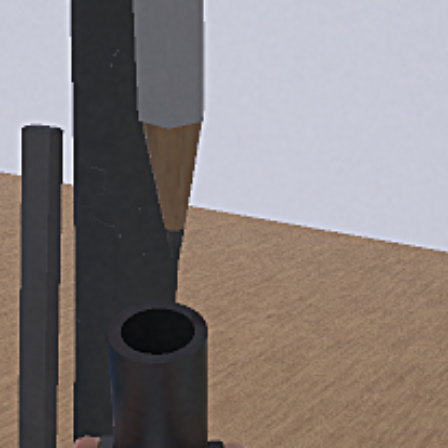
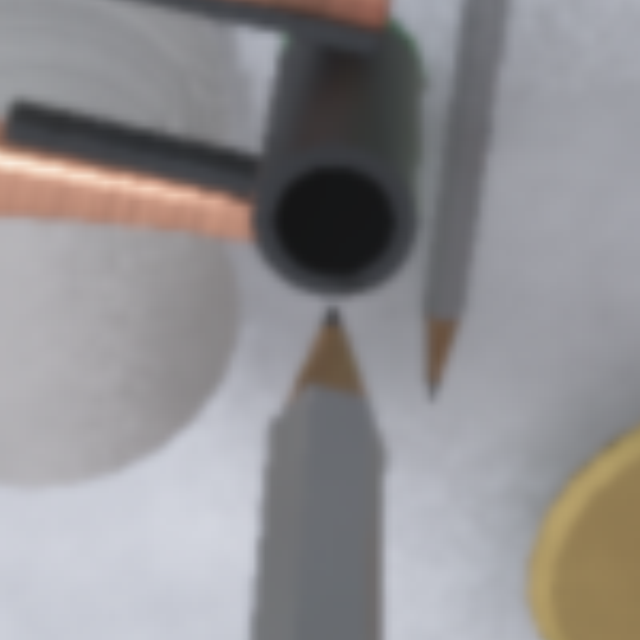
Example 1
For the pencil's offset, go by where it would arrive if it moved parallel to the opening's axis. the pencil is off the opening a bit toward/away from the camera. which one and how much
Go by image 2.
away, 2.9 mm
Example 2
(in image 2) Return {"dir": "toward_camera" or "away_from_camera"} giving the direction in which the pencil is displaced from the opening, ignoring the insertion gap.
{"dir": "away_from_camera"}
